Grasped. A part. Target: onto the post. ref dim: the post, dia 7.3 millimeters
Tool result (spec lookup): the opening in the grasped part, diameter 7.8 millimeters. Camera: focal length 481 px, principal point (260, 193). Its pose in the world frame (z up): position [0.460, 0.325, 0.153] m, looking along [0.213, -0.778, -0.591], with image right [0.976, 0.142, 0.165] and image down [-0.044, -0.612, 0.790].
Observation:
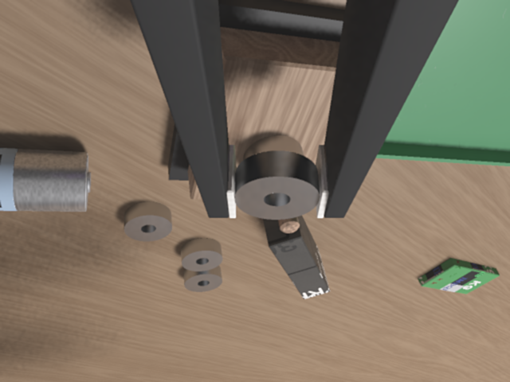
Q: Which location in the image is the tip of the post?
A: (290, 229)

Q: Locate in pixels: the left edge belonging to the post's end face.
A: (283, 230)

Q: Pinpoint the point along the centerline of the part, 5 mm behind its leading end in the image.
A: (276, 188)

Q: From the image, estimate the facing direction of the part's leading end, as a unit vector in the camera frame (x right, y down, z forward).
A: [0.00, -0.86, 0.51]

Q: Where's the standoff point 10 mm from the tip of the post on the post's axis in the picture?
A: (296, 252)

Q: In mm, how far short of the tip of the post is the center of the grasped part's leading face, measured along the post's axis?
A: 2.5 mm

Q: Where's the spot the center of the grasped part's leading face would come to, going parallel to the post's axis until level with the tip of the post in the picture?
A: (274, 167)

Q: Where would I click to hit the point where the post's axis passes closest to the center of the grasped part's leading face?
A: (291, 234)

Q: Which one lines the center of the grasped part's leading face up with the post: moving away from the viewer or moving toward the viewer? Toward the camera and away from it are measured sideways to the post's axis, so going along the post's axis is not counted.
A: Away

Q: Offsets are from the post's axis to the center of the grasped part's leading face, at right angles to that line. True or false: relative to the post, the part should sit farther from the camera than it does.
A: True

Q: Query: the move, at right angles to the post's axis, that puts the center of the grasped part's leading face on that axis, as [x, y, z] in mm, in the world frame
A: [11.7, -34.8, 0.0]

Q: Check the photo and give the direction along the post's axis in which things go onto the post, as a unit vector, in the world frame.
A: [0.00, 0.00, -1.00]

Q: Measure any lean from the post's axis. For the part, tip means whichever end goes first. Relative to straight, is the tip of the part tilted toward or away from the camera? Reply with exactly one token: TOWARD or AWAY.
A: TOWARD

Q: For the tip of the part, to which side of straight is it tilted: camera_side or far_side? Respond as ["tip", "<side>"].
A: ["tip", "camera_side"]

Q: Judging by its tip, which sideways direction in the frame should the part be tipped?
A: Left

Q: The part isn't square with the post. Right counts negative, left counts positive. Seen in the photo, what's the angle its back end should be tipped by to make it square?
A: -10°

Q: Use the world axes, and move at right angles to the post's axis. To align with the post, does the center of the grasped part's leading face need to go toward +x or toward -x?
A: +x

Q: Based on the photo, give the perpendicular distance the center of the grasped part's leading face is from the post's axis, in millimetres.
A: 36.7 mm
